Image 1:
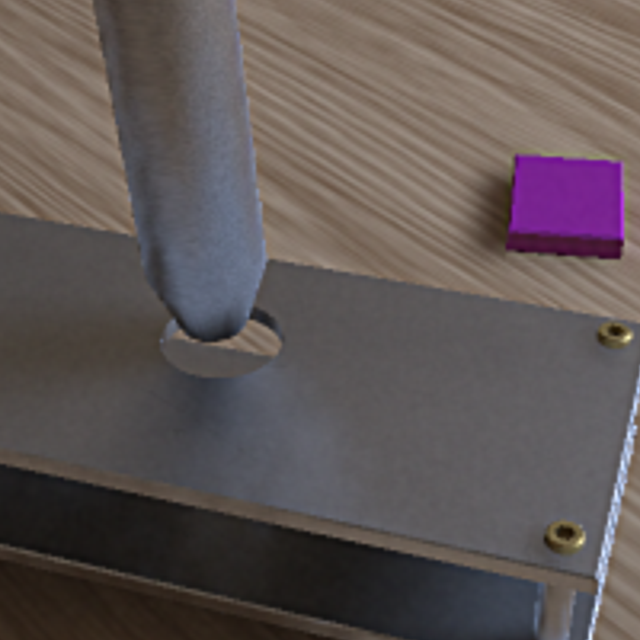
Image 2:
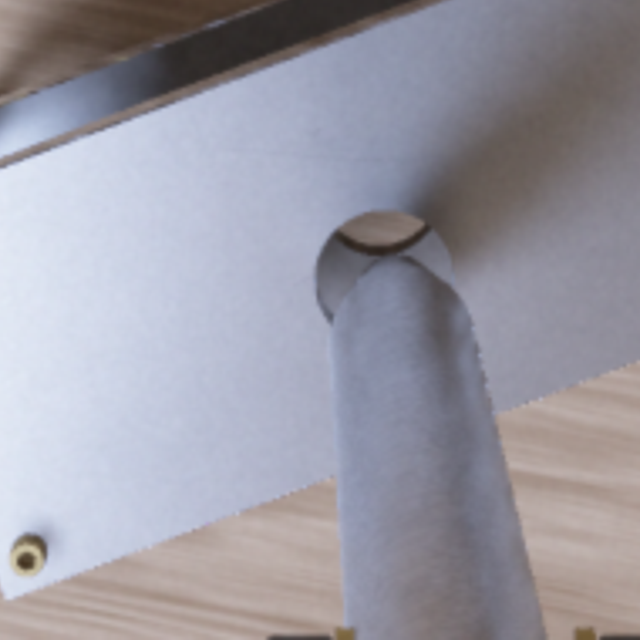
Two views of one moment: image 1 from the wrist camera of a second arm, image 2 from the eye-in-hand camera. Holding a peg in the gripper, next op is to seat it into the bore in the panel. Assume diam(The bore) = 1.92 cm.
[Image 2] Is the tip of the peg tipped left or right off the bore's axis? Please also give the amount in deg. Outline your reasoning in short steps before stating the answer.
Tip at [394, 293]
50 mm back along its center line: [437, 584]
If it were straight, that would be at [416, 615]
The difference has a component of 22.7 px right
At about 10.18 px/mm, that's 22.7 / 10.18 = 2.2 mm
Its back end leans asin(2.2 / 50) = 3° that way, so its tip points left
So: 3° left
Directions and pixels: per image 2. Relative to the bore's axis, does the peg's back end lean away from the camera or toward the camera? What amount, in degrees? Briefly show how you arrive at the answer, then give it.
Tip at [394, 293]
50 mm back along its center line: [437, 584]
If it were straight, that would be at [416, 615]
The difference has a component of 28.9 px toward the camera
At about 10.18 px/mm, that's 28.9 / 10.18 = 2.8 mm
Its back end leans asin(2.8 / 50) = 3° that way, so its tip points away from the camera
So: 3° toward
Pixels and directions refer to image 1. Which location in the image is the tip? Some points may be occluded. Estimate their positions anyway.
[214, 320]
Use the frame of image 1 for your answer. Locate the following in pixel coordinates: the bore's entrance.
[221, 338]
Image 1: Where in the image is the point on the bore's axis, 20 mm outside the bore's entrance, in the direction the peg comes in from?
[215, 233]
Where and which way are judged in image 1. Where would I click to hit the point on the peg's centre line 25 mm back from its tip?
[193, 187]
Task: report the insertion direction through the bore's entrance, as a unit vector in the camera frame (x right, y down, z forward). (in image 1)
[0.02, 0.78, 0.63]
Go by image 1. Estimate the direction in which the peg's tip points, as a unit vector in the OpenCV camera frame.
[0.09, 0.76, 0.64]
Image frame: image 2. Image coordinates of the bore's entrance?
[384, 280]
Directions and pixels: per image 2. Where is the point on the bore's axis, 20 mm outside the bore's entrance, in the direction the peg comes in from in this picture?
[389, 381]
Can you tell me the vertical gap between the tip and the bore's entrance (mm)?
3.0
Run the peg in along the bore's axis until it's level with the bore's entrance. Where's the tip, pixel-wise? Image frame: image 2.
[393, 280]
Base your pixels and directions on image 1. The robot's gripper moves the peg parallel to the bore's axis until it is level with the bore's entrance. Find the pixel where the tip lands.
[215, 335]
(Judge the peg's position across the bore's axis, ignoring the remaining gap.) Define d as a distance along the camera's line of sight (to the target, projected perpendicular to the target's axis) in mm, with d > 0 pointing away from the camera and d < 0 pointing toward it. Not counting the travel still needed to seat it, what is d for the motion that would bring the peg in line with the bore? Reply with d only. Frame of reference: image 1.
-0.9
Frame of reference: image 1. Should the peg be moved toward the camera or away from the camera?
toward the camera
